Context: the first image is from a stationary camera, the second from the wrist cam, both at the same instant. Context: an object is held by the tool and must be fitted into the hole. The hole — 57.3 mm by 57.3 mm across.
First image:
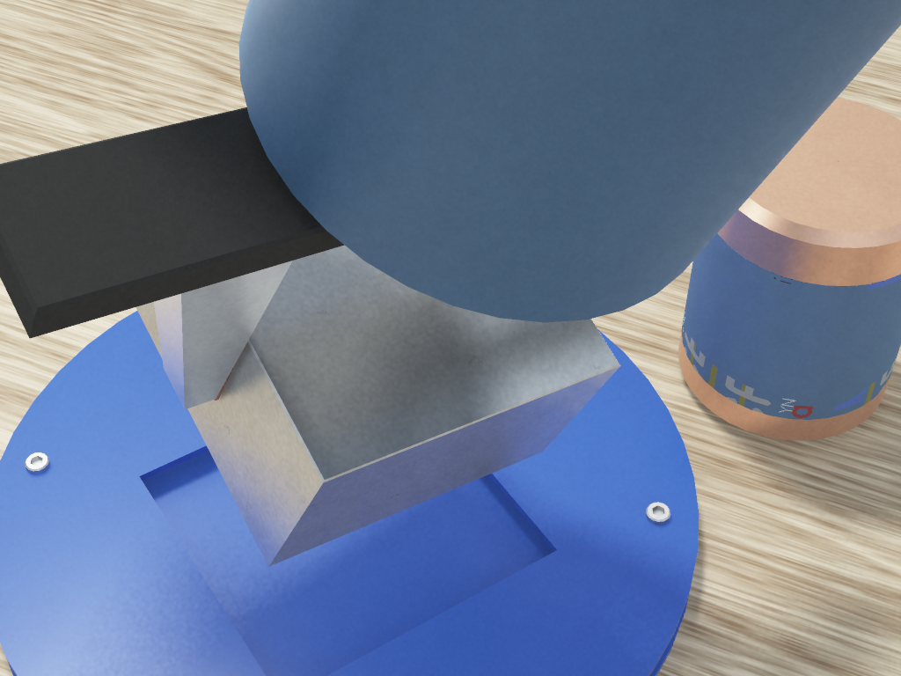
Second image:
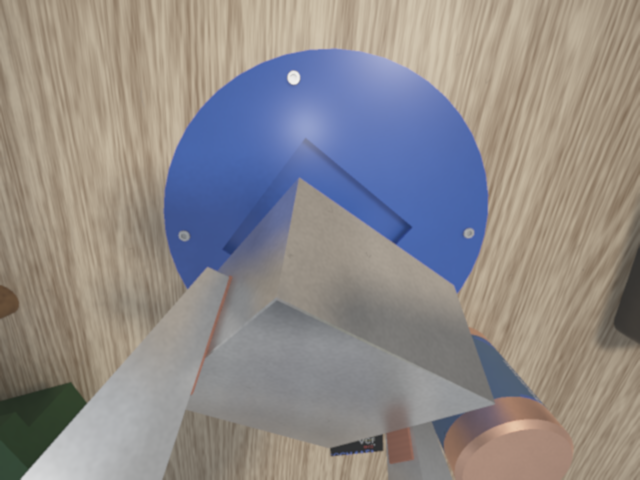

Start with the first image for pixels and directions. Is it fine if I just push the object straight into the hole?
Not yet. Swing the object's back end 18 degrees left and 15 degrees farther from the camera, pivoting on its leading end. Then push it straight in.
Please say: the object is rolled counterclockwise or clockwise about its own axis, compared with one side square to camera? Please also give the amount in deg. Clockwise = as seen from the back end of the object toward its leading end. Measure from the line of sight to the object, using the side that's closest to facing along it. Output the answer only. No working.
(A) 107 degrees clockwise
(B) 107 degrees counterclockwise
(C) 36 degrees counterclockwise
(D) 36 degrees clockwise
D
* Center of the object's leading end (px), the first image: (336, 368)
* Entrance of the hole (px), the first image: (343, 512)
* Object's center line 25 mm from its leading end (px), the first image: (382, 290)
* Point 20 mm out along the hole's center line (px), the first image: (338, 443)
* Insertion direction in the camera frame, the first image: [-0.01, 0.70, 0.71]
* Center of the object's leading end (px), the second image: (319, 289)
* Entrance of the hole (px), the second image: (317, 238)
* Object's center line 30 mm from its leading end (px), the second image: (313, 396)
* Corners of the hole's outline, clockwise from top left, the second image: (305, 137), (412, 227), (327, 318), (222, 249)
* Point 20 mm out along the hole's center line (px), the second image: (319, 257)
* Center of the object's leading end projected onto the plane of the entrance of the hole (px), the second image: (315, 240)
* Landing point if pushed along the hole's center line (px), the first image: (347, 517)
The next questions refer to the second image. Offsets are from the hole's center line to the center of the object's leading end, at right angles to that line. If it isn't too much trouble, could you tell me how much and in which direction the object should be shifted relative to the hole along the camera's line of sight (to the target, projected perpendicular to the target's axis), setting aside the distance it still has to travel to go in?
1 mm toward the camera
